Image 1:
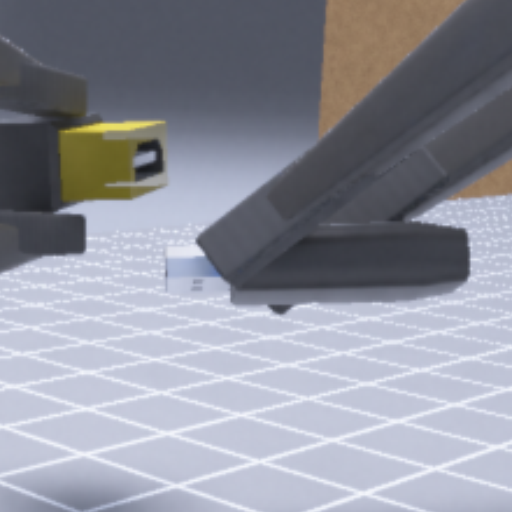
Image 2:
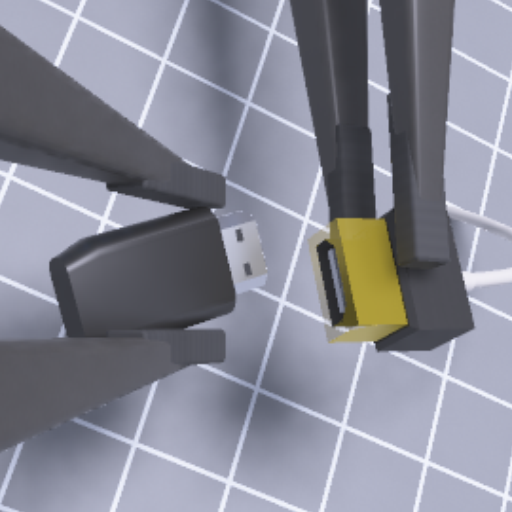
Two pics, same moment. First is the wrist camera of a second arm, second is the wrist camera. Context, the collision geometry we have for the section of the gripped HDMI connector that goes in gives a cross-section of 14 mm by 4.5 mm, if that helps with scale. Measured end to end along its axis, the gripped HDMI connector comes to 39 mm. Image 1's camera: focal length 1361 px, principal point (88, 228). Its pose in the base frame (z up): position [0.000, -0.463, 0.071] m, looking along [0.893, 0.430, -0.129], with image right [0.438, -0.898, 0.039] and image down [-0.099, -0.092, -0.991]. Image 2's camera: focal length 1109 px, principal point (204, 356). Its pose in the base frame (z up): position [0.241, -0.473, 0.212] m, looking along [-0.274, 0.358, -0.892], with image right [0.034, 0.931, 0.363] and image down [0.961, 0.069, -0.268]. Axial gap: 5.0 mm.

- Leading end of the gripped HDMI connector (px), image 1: (165, 269)
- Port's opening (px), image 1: (149, 159)
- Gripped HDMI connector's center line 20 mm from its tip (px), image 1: (314, 265)
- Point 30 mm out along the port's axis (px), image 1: (361, 154)
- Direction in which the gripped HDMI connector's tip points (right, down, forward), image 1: [-1.00, 0.03, 0.06]
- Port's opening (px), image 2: (332, 280)
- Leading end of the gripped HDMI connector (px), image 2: (255, 247)
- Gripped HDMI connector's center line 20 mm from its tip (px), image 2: (163, 275)
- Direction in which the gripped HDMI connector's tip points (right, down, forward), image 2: [0.81, -0.29, 0.50]
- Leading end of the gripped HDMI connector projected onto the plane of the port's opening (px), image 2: (279, 247)
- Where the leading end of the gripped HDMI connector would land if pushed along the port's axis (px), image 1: (129, 269)

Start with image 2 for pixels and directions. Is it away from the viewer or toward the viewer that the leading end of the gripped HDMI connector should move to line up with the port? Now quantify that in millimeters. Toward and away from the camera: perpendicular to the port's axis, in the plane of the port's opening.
17 mm toward

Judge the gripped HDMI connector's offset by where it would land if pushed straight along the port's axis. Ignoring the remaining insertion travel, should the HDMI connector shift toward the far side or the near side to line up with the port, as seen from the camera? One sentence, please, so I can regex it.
It should shift toward the near side.

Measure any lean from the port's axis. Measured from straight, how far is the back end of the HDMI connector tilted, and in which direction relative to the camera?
5°, toward the camera

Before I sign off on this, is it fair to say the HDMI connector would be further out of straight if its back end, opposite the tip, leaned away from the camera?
No

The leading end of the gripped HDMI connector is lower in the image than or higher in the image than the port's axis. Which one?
Higher

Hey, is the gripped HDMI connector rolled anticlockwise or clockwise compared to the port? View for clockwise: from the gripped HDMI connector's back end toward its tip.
Clockwise

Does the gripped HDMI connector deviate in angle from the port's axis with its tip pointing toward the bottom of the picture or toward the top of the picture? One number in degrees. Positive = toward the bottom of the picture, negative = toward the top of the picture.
-15

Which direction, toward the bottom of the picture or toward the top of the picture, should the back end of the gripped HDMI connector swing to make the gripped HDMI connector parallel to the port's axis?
Up

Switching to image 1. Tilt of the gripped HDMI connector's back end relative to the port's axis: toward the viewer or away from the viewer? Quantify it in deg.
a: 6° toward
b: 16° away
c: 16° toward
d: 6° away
b

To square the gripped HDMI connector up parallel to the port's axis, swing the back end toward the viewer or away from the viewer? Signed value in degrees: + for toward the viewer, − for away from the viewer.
16
